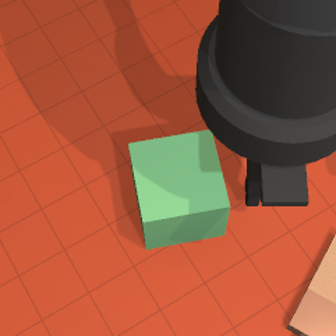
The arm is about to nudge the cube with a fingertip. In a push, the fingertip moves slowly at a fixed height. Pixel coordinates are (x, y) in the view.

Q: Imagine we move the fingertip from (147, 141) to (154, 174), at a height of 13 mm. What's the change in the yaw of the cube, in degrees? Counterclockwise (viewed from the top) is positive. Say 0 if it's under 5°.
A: 13
